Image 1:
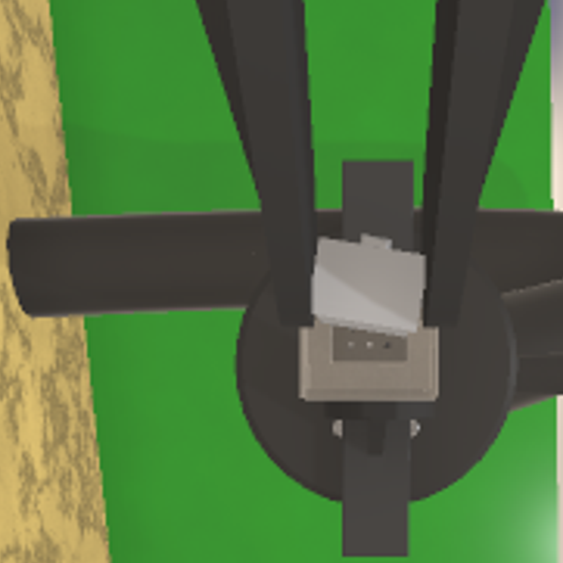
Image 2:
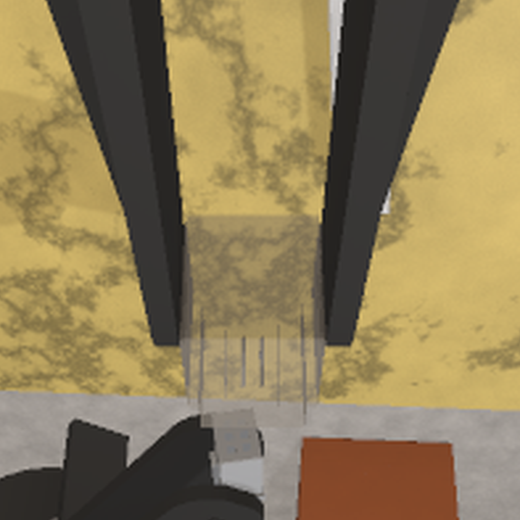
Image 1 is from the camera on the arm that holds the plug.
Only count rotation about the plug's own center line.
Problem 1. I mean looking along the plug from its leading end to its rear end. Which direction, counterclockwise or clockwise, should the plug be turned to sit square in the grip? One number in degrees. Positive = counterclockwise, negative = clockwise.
-9
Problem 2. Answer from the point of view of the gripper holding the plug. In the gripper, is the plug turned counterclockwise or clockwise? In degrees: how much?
Clockwise, 9 deg
